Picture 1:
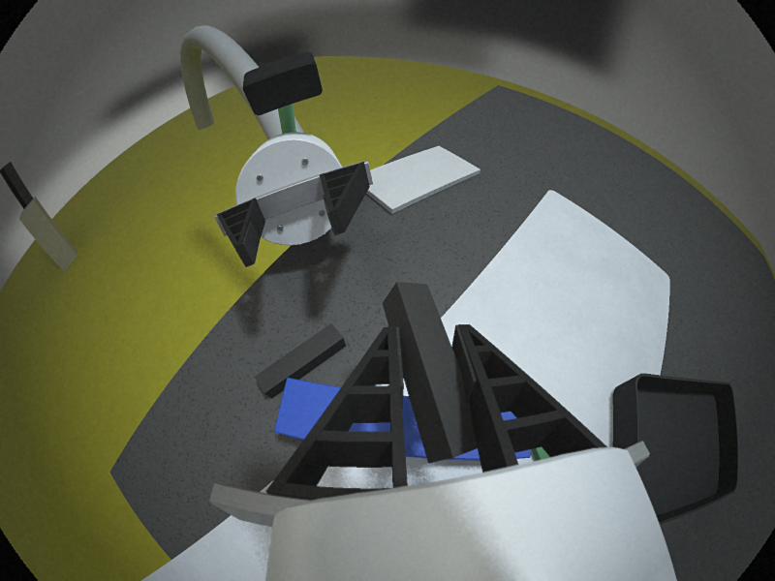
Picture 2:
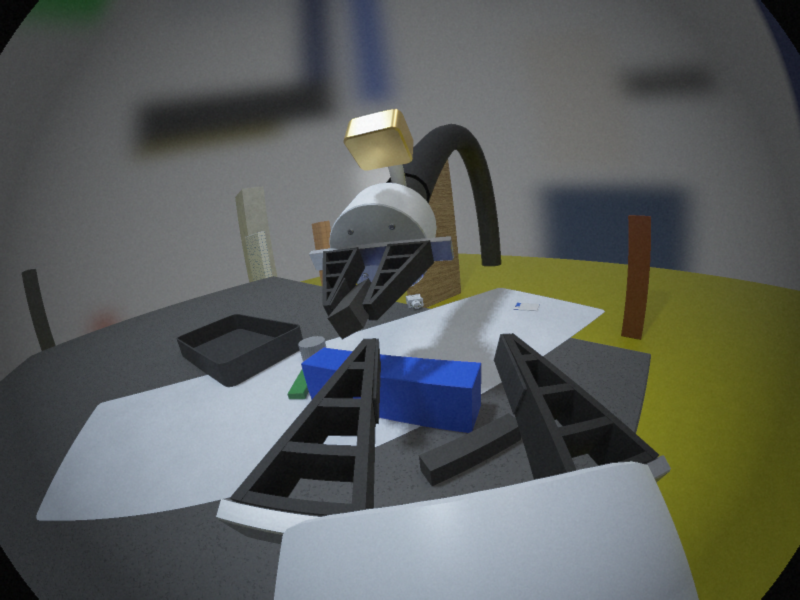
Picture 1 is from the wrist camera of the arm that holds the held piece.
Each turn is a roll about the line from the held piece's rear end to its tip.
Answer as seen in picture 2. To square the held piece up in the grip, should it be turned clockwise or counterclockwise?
Clockwise

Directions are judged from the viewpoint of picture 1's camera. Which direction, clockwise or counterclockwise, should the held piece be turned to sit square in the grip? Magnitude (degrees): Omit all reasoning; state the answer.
24 degrees counterclockwise

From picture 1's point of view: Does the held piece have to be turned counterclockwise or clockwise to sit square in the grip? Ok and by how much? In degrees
24 degrees counterclockwise

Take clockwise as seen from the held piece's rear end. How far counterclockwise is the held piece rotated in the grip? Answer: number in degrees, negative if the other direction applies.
-24
